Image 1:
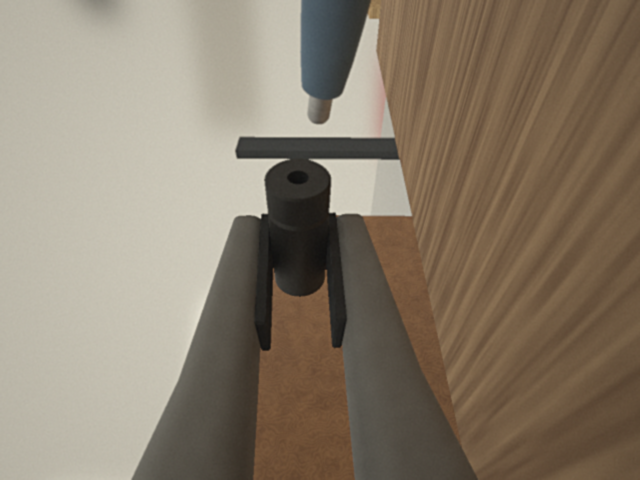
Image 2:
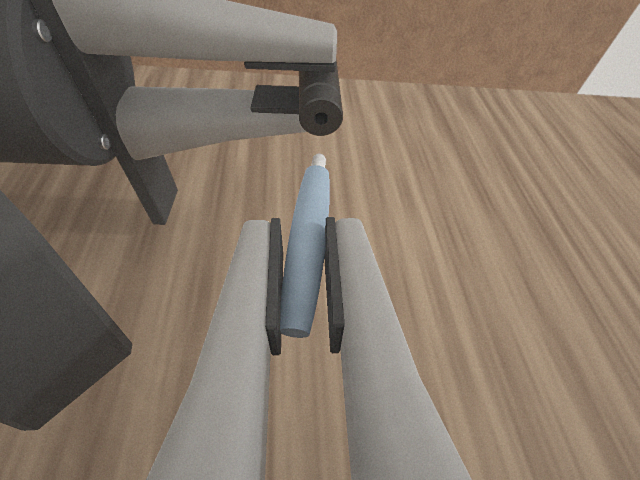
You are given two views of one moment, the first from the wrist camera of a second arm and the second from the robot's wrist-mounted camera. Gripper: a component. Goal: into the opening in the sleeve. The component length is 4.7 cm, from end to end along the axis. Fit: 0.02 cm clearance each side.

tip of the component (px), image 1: [317, 118]
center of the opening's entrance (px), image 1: [298, 177]
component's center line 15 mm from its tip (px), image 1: [333, 15]
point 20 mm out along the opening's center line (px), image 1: [295, 63]
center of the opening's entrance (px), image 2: [321, 118]
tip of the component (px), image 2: [319, 157]
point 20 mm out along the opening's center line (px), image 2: [324, 169]
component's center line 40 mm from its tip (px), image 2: [298, 301]
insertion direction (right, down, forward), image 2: [-0.04, -0.81, 0.59]
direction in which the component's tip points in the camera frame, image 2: [0.10, -0.85, 0.51]
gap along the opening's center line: 1.2 cm
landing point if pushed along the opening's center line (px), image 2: [317, 128]
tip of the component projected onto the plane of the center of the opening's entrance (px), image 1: [316, 180]

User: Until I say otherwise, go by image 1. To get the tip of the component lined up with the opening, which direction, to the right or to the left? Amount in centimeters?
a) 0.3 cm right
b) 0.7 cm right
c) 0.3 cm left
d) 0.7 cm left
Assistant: c

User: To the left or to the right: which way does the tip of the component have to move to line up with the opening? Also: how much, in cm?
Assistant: left, 0.3 cm

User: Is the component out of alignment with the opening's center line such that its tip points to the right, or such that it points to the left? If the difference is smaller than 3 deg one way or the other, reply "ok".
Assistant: left

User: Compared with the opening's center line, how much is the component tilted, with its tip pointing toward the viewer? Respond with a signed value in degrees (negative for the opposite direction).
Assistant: -8

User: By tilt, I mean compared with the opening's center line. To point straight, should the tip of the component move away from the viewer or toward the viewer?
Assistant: toward

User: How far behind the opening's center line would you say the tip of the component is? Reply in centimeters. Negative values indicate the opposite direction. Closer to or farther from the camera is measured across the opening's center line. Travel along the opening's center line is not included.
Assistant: -0.1

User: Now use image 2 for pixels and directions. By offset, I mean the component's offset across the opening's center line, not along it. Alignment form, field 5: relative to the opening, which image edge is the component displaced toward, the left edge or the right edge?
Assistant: Left edge

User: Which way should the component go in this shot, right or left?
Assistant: It should go right.
